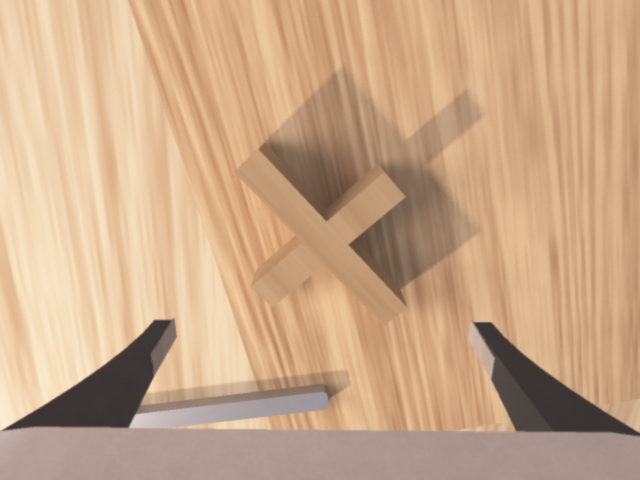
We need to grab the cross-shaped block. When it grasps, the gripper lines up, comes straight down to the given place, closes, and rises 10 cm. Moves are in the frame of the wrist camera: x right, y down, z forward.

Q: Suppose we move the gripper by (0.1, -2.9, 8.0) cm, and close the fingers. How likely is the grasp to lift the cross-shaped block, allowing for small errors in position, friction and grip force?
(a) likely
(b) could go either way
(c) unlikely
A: a

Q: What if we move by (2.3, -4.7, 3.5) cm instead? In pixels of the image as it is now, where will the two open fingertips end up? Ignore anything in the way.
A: (258, 199) and (497, 200)

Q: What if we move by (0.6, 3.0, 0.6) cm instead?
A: (198, 409) and (481, 411)

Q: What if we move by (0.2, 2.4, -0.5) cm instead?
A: (177, 403) and (481, 406)
